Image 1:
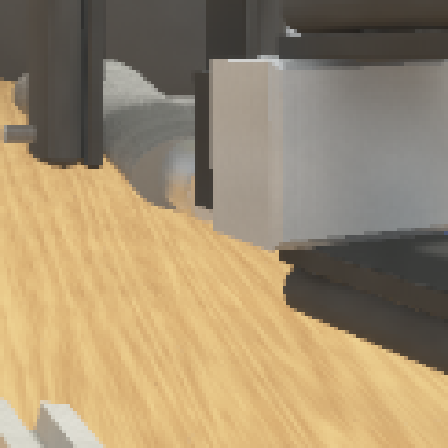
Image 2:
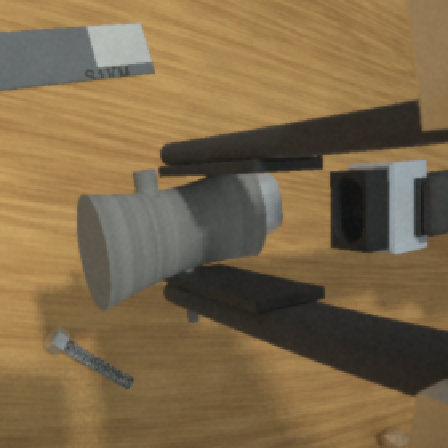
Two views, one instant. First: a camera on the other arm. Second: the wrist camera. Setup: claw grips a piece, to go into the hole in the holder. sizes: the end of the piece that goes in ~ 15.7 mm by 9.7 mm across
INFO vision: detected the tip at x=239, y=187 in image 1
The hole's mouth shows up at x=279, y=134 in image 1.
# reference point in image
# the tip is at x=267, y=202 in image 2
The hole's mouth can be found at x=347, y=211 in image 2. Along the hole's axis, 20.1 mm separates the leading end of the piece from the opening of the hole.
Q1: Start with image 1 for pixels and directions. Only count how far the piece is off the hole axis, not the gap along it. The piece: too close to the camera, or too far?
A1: Too far

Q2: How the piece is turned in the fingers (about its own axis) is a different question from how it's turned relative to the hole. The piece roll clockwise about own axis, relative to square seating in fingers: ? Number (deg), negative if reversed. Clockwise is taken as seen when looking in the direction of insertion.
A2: -1

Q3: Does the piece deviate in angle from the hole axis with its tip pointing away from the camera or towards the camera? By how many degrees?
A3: 11° away

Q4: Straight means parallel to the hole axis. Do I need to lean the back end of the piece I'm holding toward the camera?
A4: No.

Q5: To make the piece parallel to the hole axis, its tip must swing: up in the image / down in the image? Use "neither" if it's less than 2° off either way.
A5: Up

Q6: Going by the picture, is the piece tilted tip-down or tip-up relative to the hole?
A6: tip-down

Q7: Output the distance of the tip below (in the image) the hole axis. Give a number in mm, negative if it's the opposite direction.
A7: 7.2
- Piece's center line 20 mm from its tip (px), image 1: x=167, y=144
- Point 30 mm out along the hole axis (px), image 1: x=183, y=119
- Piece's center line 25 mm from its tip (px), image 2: x=193, y=225
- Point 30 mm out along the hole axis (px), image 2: x=254, y=222
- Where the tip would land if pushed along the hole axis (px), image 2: x=326, y=196
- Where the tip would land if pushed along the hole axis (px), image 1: x=309, y=205

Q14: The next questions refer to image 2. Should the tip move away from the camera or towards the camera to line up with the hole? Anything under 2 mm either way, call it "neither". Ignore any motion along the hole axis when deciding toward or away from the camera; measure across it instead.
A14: Towards

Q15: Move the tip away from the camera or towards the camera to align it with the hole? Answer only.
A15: Towards
